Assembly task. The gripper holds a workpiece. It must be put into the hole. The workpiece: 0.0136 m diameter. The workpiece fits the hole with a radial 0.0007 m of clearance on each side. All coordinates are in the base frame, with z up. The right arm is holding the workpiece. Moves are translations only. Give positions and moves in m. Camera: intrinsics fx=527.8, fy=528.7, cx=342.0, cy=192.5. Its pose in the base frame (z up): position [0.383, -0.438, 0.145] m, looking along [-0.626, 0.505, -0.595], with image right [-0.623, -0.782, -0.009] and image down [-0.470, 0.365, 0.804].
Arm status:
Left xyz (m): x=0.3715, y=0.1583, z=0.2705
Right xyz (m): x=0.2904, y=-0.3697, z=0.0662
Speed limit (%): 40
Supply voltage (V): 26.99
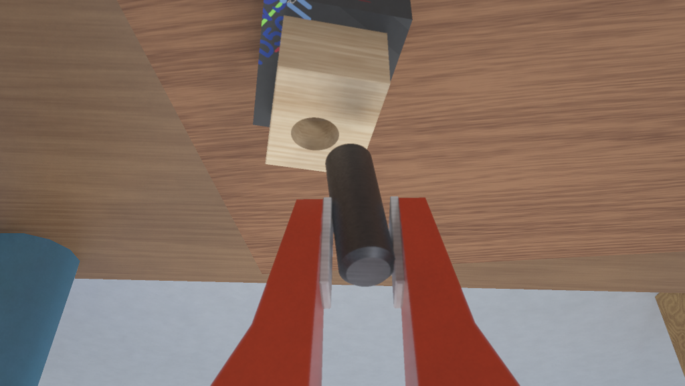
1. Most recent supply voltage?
26.99 V
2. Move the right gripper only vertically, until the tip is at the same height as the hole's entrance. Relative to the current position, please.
x=0.0000, y=0.0000, z=-0.0130
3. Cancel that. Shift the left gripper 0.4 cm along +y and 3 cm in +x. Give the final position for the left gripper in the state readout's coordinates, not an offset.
x=0.4015, y=0.1623, z=0.2705
